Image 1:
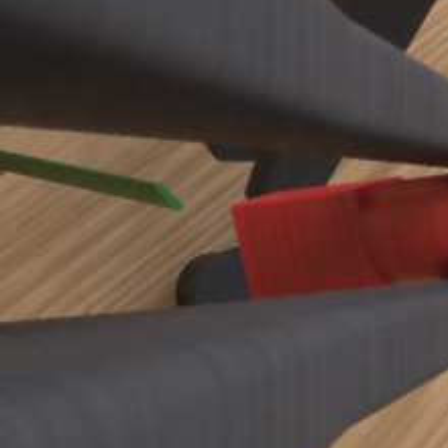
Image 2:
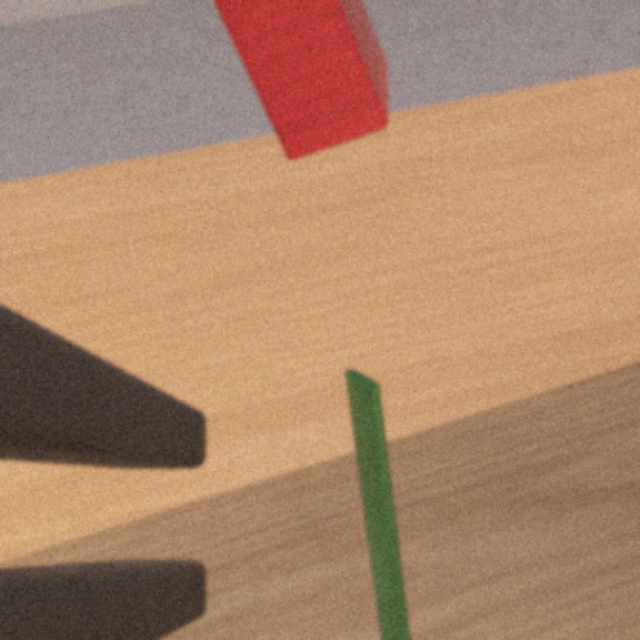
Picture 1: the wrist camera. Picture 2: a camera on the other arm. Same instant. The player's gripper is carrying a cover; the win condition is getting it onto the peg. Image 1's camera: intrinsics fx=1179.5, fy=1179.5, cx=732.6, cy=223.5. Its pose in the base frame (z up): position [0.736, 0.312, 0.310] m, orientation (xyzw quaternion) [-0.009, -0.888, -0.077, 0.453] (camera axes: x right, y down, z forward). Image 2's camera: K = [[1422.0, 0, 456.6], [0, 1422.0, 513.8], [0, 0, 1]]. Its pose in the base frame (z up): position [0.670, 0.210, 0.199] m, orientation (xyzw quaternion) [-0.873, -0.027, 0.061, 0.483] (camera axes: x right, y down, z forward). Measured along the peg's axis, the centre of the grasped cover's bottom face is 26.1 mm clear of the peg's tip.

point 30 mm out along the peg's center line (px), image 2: [323, 82]
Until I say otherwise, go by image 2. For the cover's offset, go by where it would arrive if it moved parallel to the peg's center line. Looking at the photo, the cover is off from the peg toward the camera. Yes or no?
No
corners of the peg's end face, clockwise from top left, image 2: [342, 371], [352, 367], [382, 384], [371, 388]
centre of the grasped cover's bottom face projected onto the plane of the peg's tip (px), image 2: [370, 360]
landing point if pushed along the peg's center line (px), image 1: [168, 223]
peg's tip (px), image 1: [169, 197]
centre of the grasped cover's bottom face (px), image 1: [266, 247]
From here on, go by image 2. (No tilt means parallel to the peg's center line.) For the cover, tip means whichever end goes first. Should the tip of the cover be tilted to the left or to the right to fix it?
The tip should be tilted to the left.
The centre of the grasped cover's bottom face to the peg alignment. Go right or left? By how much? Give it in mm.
left, 1.1 mm
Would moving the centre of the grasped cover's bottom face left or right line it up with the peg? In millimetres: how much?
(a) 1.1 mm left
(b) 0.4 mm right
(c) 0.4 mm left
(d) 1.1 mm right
a
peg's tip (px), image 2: [361, 378]
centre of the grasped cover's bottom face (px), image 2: [339, 111]
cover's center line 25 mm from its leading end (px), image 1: [409, 231]
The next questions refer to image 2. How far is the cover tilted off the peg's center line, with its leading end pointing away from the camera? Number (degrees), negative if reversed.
8.6
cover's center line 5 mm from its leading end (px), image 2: [319, 63]
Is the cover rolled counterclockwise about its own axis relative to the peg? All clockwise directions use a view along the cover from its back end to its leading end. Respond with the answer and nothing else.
no
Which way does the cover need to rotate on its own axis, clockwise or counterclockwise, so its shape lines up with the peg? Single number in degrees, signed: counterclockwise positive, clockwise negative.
35.6
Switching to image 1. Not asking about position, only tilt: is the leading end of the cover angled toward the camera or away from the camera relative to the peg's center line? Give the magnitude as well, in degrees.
toward, 9.7°
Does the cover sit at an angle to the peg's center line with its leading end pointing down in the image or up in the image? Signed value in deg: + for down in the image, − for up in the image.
14.9
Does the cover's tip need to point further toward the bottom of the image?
No
